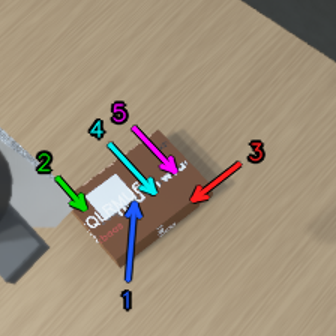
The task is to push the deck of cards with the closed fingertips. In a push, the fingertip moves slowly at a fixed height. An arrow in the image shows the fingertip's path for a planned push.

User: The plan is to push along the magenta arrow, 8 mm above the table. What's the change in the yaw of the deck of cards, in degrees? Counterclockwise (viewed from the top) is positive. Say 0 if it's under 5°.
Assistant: -32
